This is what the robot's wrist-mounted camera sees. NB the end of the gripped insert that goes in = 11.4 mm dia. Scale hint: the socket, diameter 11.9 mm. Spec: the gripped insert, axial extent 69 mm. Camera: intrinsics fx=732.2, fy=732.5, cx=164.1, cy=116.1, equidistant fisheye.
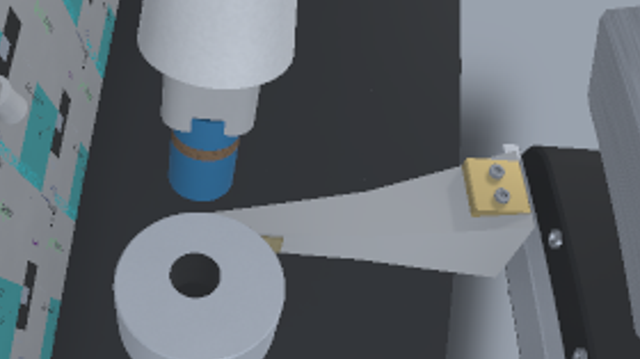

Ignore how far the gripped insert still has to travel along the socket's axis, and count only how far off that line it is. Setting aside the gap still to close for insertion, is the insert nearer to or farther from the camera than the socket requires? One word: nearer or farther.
nearer

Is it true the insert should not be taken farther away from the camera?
No

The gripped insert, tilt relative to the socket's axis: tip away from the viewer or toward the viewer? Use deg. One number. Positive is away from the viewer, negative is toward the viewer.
-9.9

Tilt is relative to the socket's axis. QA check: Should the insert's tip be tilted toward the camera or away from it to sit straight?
The tip should be tilted 9.9° away from the camera.

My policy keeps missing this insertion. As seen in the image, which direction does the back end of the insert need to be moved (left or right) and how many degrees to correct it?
Left, 2.6 degrees
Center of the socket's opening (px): [195, 275]
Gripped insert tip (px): [200, 179]
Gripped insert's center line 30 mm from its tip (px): [216, 38]
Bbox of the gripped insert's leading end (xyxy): [169, 158, 230, 201]
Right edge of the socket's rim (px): [221, 276]
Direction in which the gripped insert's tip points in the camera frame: [-0.05, 0.76, 0.64]
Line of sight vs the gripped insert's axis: 45.3 degrees
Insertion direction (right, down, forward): [0.01, 0.65, 0.76]
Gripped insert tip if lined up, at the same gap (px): [201, 163]
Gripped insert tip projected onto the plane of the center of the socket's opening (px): [193, 288]
